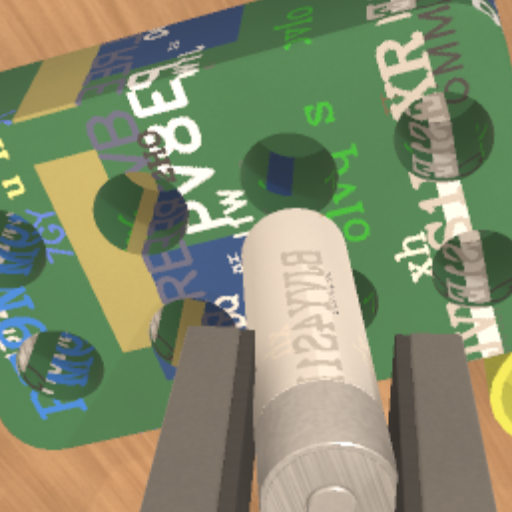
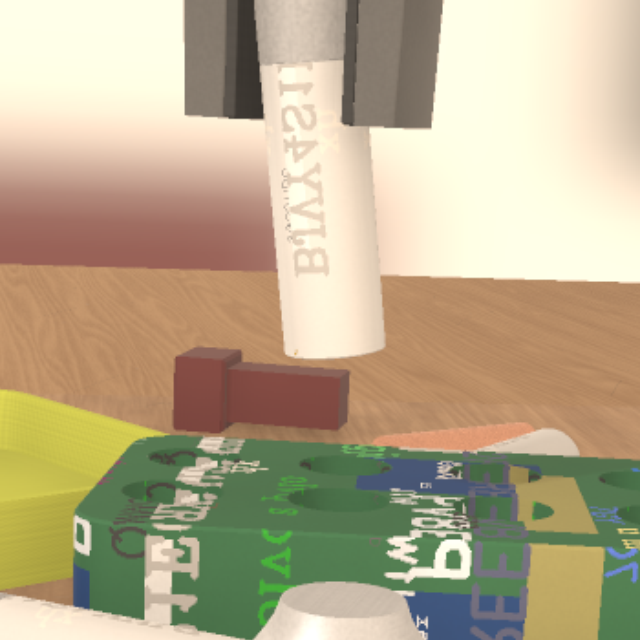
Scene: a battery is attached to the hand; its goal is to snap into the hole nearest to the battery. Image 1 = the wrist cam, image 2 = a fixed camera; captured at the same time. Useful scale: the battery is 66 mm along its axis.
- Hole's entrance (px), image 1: (289, 177)
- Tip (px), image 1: (294, 254)
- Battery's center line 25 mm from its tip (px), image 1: (305, 332)
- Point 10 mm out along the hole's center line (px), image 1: (286, 203)
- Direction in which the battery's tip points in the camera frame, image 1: [-0.10, -0.52, 0.85]
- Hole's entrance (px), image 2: (338, 499)
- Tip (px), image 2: (335, 351)
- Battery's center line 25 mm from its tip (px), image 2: (324, 212)
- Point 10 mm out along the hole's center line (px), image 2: (341, 446)
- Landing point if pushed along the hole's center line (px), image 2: (328, 498)
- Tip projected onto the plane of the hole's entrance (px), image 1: (299, 178)

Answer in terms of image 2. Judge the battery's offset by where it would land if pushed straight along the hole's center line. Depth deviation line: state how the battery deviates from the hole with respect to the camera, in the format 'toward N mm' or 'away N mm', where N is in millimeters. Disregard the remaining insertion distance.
away 0.8 mm

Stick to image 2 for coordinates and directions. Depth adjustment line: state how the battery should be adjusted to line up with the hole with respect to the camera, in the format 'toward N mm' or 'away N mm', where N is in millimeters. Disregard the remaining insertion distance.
toward 0.8 mm

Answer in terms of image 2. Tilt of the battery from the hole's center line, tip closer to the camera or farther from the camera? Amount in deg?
1° farther

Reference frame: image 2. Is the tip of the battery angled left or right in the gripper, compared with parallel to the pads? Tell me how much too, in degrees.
6° right

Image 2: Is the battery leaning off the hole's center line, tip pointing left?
No

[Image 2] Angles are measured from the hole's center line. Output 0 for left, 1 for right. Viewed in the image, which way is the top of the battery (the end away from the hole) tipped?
0

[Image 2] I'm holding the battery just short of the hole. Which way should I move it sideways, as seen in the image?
Right.

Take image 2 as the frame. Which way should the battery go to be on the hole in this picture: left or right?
right
